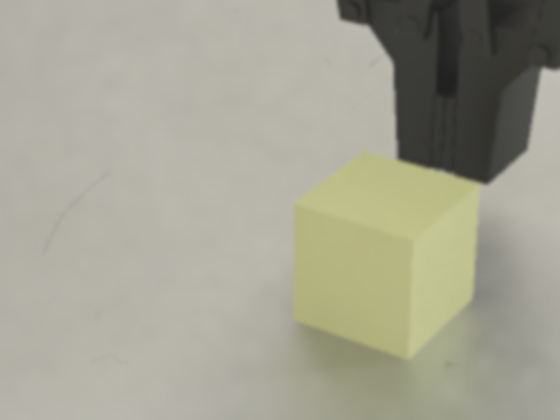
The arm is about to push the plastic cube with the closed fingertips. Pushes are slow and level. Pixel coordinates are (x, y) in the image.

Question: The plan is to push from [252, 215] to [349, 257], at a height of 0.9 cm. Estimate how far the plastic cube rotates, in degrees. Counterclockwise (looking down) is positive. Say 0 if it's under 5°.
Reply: 0
